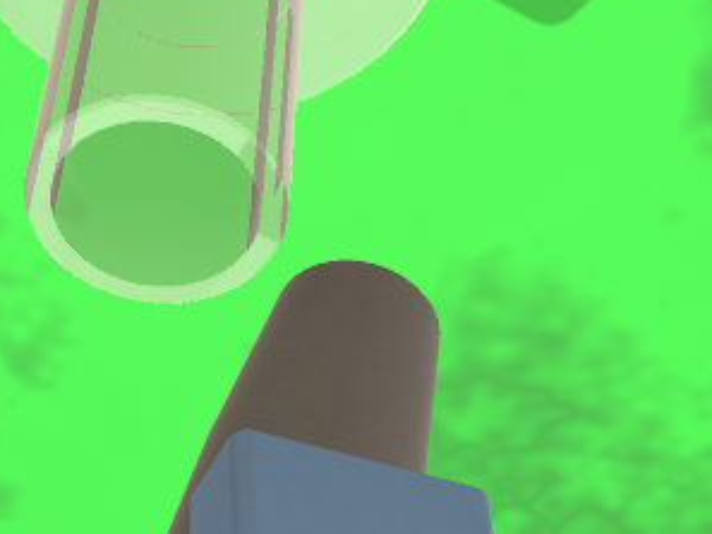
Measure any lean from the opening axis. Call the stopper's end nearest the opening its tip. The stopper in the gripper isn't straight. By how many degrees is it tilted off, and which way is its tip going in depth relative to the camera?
4°, tip away from the camera
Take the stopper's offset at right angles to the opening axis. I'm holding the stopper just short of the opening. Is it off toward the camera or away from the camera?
It's off away from the camera.
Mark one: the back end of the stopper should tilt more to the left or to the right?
right
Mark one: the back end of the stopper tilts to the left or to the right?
left
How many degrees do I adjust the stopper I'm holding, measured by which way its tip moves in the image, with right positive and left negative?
-10°
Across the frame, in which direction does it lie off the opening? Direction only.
right
